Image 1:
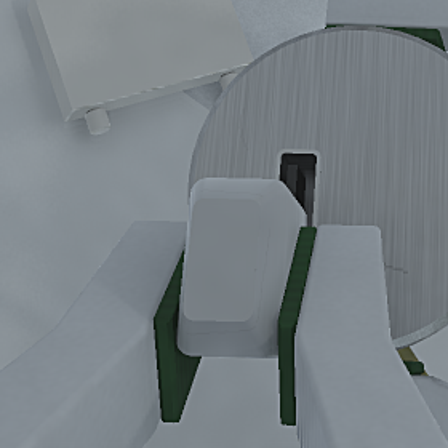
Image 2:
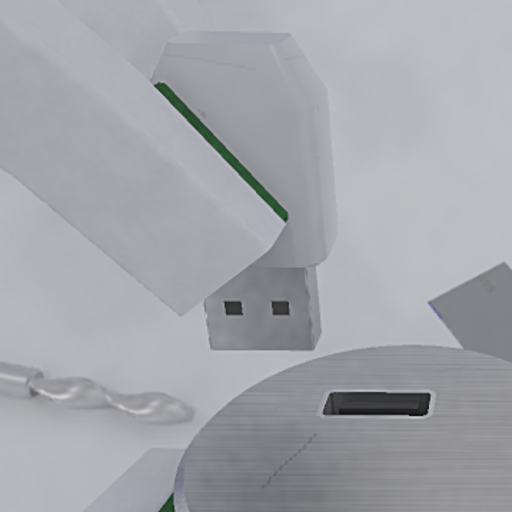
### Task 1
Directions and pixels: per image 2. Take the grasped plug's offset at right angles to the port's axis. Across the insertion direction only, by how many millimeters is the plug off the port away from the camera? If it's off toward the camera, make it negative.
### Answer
+4 mm

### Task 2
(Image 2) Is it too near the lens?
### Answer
No

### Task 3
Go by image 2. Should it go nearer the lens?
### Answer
Yes

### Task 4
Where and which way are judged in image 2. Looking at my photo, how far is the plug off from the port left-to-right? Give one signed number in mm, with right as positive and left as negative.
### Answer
-12 mm

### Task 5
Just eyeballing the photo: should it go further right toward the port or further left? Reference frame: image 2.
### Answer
It should go further right.

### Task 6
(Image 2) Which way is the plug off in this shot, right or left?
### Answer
It's off to the left.
